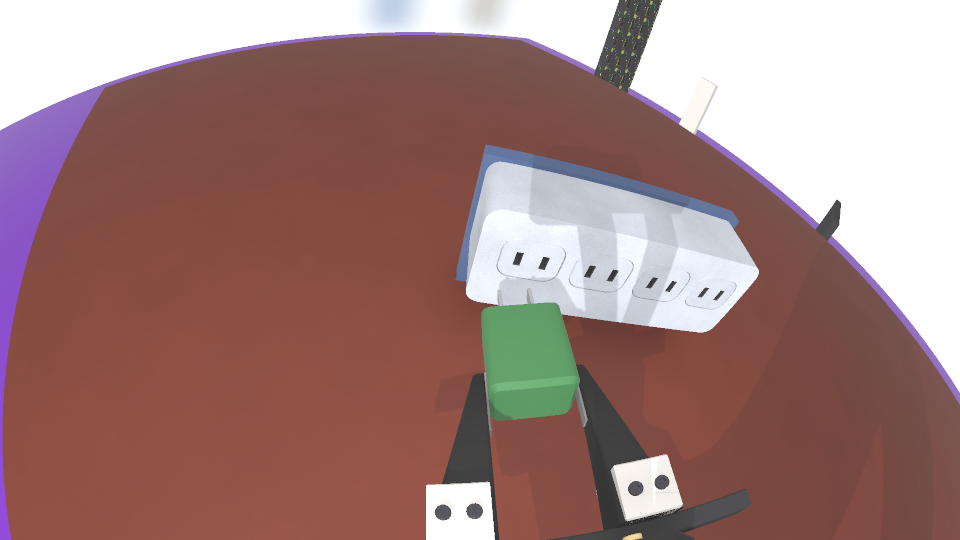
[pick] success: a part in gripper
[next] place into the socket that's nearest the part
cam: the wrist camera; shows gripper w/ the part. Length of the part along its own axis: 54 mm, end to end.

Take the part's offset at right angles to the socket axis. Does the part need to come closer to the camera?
No.
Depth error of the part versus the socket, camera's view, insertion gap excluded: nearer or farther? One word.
nearer
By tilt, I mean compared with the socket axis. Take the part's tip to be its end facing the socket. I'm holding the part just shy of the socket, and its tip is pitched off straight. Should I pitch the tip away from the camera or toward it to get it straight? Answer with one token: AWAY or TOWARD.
TOWARD
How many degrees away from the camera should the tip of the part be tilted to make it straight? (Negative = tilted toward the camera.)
-4°
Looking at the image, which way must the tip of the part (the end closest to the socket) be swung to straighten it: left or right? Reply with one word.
right
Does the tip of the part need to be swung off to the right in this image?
Yes.
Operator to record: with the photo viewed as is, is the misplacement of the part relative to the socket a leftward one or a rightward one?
Leftward
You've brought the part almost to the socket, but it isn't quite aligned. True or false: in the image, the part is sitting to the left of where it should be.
True
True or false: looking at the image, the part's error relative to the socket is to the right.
False
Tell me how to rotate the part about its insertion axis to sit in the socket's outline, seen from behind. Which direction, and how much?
Clockwise, 13 degrees
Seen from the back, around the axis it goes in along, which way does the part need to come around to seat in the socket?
Clockwise
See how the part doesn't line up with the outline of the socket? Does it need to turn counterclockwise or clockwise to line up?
clockwise
